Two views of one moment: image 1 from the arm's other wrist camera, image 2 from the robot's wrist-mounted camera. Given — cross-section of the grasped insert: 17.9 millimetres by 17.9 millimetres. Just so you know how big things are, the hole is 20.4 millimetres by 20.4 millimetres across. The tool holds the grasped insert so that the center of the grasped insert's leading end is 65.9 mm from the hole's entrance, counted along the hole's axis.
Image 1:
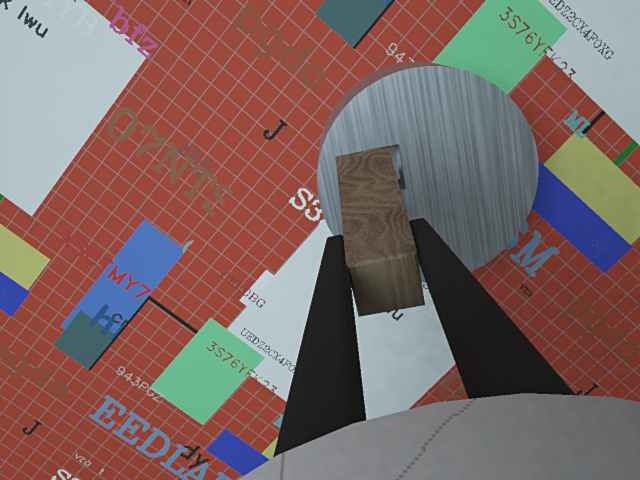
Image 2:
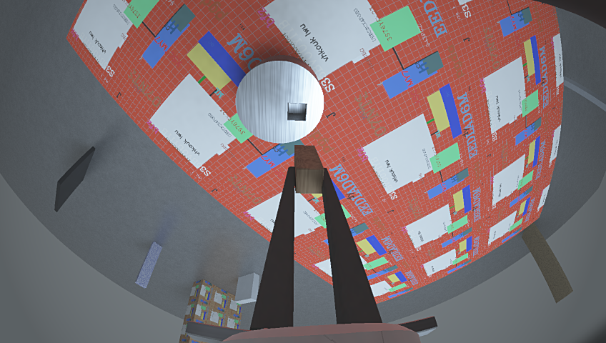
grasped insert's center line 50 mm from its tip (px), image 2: (308, 174)
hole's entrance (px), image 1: (379, 172)
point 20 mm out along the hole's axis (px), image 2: (296, 118)
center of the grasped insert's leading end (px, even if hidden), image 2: (304, 154)
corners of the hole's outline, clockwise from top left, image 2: (288, 103), (306, 103), (305, 120), (287, 119)
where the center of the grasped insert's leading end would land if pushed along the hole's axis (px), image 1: (357, 142)
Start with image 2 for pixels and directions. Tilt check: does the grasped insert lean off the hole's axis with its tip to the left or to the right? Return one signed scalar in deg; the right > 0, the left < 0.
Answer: -2
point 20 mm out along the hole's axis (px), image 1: (383, 181)
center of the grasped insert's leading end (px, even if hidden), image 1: (366, 173)
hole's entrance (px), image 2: (297, 111)
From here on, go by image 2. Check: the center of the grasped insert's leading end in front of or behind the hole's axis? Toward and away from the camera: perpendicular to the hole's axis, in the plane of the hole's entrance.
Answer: behind
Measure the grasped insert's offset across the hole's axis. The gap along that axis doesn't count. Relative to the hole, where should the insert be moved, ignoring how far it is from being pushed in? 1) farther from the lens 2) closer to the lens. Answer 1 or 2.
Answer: 2
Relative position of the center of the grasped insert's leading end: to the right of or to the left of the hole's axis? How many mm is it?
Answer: right, 6 mm
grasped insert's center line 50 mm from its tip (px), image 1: (381, 259)
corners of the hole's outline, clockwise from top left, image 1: (353, 154), (398, 145), (405, 189), (361, 198)
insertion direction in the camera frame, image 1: [0.01, -0.31, 0.95]
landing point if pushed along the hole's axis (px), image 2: (302, 124)
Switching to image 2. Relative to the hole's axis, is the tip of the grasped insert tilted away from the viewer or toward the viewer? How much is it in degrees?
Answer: away, 16 degrees
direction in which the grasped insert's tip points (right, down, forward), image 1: [-0.02, -0.56, 0.83]
